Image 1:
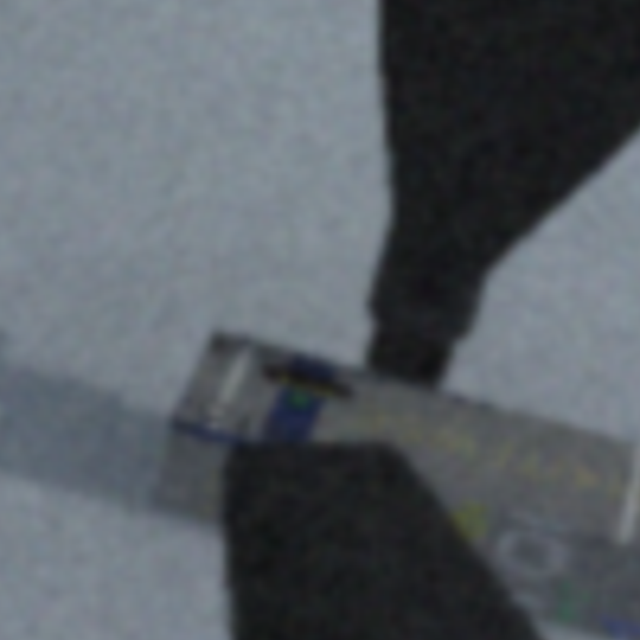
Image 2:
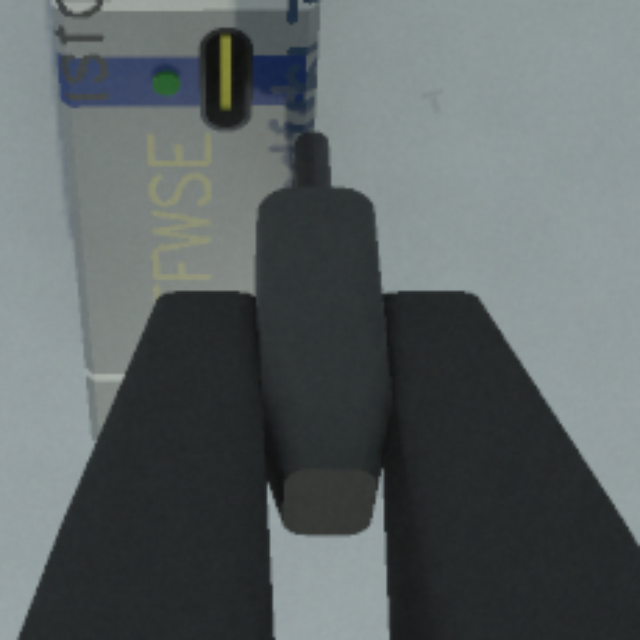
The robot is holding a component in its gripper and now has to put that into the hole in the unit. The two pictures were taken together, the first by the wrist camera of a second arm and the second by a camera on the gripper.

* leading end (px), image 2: (309, 169)
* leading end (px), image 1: (403, 375)

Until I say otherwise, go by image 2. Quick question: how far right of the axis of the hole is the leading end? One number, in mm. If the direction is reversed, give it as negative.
6

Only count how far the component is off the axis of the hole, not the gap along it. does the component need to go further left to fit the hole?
yes
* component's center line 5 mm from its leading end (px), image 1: (415, 332)
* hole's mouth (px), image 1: (307, 382)
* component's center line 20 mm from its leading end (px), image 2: (321, 373)

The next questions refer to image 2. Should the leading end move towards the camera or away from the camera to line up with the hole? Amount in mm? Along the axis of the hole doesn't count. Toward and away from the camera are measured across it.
9 mm towards

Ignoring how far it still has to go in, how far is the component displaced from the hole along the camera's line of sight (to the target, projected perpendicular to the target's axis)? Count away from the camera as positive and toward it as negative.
+9 mm
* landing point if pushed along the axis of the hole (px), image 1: (402, 377)
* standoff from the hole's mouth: 0 mm
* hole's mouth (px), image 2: (226, 80)
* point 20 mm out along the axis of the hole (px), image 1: (350, 205)

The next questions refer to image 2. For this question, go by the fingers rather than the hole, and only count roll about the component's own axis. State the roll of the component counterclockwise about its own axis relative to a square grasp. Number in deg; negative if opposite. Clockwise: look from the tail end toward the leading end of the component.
0
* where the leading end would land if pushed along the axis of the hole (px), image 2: (309, 167)
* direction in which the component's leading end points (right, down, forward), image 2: [0.01, -0.72, 0.69]
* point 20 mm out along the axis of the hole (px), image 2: (230, 279)
